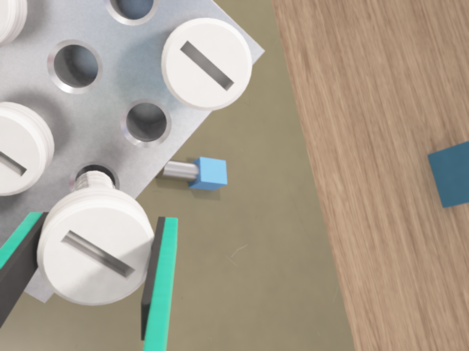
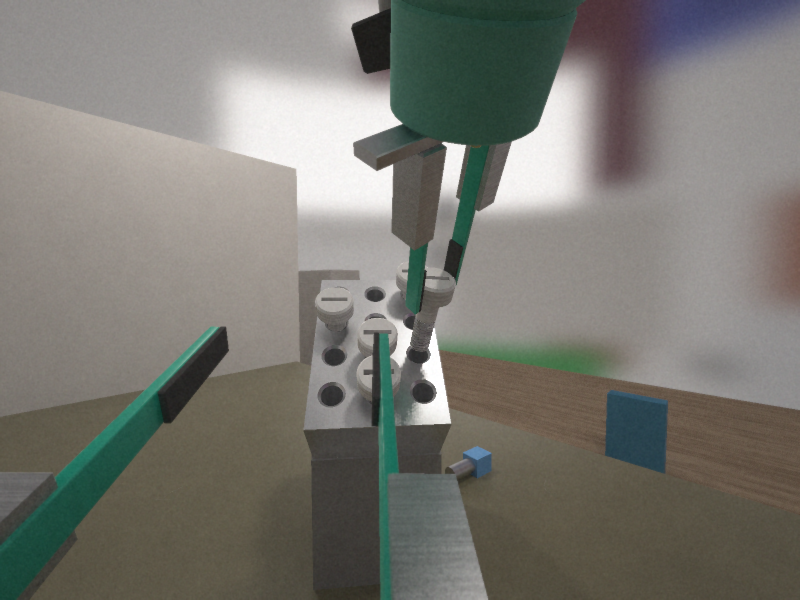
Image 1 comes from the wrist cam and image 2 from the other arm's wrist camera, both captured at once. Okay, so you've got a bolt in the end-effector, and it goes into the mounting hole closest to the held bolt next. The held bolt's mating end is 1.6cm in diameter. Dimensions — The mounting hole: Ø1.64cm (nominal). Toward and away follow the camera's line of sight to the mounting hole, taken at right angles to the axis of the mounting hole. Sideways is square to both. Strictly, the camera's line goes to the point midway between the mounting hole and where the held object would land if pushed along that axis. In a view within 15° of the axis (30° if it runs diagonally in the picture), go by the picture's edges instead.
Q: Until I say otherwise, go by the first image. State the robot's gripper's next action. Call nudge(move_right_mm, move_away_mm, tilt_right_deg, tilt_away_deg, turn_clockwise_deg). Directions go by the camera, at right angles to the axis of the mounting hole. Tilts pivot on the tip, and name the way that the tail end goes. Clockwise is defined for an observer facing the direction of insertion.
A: nudge(-0.5, 1.6, -7, 8, 0)
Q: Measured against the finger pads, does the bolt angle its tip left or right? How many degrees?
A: 14° left
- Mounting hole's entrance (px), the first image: [94, 184]
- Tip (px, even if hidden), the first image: [94, 189]
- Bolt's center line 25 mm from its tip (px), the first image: [95, 209]
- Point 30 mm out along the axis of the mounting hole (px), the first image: [82, 214]
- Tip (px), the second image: [419, 345]
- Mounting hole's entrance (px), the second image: [418, 353]
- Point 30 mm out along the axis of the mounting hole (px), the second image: [422, 330]
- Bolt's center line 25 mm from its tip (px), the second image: [424, 321]
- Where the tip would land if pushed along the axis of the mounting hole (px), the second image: [418, 351]
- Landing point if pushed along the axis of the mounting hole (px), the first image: [97, 181]
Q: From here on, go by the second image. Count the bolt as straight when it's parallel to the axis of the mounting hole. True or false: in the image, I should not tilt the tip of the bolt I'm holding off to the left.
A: True
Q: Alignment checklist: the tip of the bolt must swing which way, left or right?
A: right
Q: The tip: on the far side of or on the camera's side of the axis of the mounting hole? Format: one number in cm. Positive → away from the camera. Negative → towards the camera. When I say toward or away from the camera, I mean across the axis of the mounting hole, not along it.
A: 0.2
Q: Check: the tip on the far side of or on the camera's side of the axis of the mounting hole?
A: Far side
